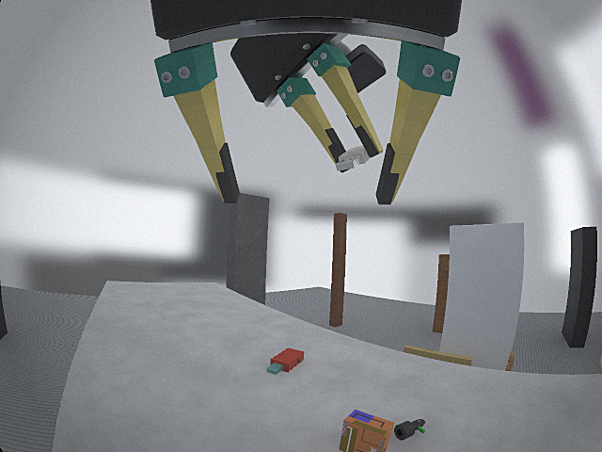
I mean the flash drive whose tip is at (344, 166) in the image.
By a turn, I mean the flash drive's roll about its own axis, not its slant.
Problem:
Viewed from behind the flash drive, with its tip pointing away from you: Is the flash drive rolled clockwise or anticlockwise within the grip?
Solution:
Anticlockwise
